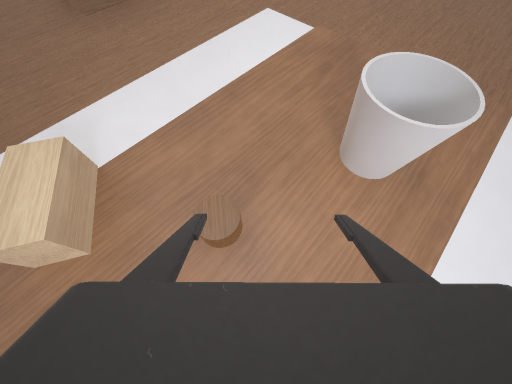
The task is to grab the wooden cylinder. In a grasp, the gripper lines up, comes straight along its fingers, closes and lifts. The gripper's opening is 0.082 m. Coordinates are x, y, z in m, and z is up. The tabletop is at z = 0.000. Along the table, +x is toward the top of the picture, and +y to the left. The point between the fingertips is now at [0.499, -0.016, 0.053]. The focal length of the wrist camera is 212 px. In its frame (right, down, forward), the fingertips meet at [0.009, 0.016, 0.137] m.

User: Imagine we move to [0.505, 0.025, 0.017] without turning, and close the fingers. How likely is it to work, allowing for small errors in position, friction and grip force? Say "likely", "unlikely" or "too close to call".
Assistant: likely

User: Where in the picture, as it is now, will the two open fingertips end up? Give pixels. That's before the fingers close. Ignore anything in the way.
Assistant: [166, 225] and [267, 226]

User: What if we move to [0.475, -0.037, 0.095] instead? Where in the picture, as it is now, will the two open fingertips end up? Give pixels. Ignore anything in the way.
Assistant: [232, 233] and [428, 234]

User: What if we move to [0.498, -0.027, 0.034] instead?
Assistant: [227, 226] and [341, 227]

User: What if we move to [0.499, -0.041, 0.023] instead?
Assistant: [247, 230] and [353, 230]

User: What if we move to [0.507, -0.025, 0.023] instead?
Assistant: [227, 221] and [331, 221]

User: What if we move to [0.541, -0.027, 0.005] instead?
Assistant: [233, 193] and [321, 193]

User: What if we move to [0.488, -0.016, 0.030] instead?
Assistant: [211, 242] and [326, 243]
